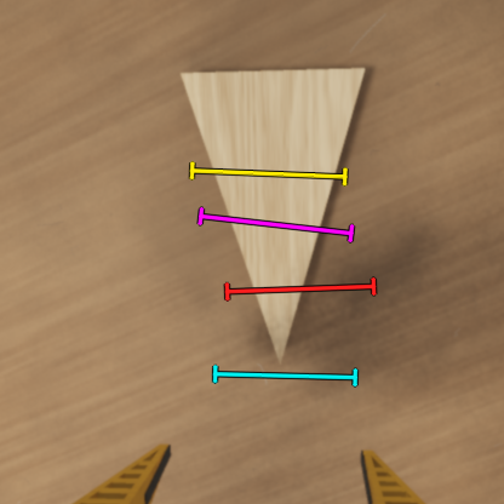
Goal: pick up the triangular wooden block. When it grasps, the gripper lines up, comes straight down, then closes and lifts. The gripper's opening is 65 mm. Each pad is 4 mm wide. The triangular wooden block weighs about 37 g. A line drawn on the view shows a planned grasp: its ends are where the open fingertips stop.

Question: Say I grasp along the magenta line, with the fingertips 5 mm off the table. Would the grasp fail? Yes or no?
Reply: No
